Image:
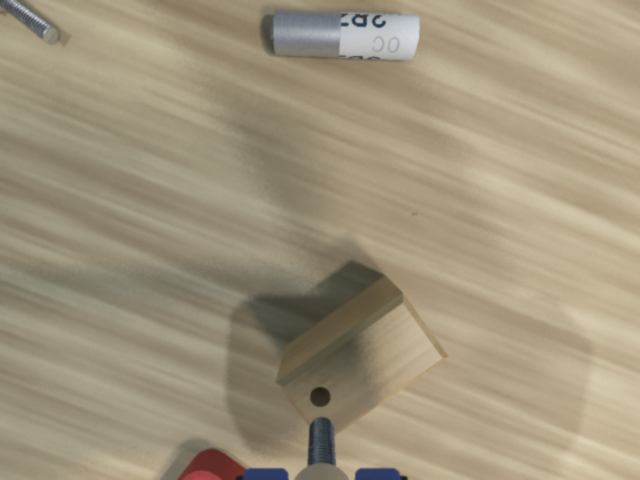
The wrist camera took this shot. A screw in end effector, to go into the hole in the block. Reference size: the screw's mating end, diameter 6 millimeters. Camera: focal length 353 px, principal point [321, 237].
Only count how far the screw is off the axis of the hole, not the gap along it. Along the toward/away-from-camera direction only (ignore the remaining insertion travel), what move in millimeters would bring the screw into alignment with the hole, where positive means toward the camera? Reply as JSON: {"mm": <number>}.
{"mm": -5.1}
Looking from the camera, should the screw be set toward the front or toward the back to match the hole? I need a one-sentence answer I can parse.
It should be set toward the back.
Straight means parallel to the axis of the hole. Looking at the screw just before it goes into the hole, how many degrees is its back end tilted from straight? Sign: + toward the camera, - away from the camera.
+2°
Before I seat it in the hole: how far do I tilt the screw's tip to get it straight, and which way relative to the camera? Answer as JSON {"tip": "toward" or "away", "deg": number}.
{"tip": "toward", "deg": 2}
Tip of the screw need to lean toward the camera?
Yes
